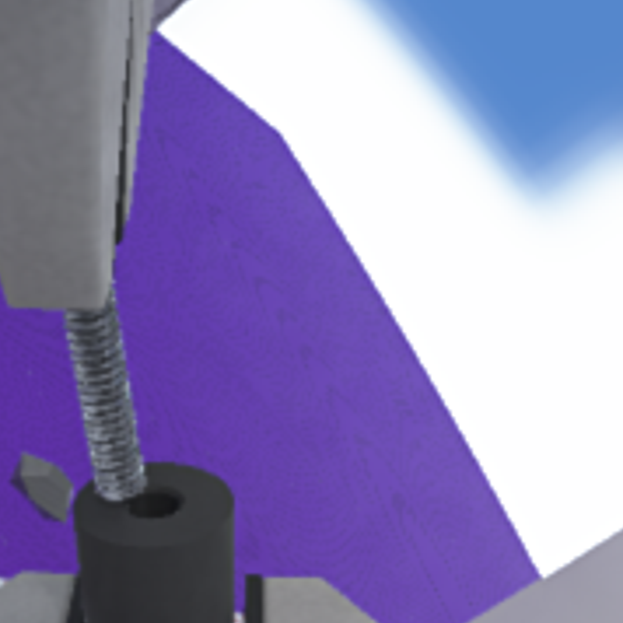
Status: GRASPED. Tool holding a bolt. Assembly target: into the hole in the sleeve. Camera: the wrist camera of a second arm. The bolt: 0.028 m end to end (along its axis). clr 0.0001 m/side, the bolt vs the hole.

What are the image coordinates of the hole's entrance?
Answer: x=153, y=501
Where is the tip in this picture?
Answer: x=121, y=487
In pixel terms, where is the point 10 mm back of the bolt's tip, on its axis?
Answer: x=101, y=375
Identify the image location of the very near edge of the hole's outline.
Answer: x=154, y=515
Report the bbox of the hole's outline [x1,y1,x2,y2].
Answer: [126, 487, 180, 516]
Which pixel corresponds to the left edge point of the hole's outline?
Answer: x=126, y=503
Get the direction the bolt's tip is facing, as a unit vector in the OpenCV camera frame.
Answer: [0.08, 0.82, 0.57]
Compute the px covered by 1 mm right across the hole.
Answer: 12.7
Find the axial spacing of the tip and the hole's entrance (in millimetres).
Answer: 0.9 mm
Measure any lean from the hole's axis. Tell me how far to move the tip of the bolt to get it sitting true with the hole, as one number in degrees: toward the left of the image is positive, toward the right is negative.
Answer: 5°
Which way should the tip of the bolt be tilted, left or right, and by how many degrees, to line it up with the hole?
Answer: Left, 5 degrees
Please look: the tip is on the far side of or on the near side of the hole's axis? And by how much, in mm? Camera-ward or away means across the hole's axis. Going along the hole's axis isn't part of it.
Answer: far side, 1.0 mm
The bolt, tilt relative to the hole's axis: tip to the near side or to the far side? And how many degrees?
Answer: far side, 3°
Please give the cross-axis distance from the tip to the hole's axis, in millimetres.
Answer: 2.6 mm
